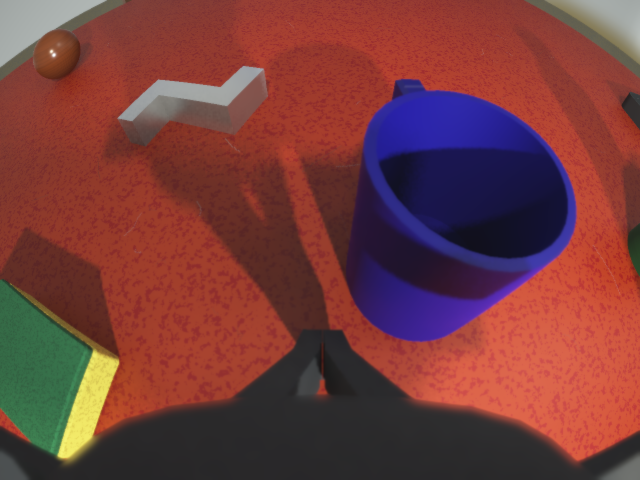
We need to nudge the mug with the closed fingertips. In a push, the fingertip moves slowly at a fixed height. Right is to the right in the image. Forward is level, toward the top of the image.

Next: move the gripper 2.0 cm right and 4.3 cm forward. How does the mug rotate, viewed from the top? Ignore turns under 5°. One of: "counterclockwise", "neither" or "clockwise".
clockwise

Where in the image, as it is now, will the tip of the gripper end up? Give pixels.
(364, 254)

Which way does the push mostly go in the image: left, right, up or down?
up

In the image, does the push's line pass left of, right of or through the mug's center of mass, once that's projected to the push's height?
Left of it
